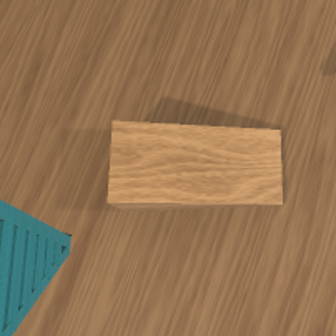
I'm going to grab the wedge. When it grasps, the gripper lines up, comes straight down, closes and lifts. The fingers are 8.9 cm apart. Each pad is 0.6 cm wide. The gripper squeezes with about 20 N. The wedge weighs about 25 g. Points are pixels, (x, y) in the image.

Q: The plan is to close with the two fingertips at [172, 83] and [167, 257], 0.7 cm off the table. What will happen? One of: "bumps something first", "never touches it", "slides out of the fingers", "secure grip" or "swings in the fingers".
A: secure grip
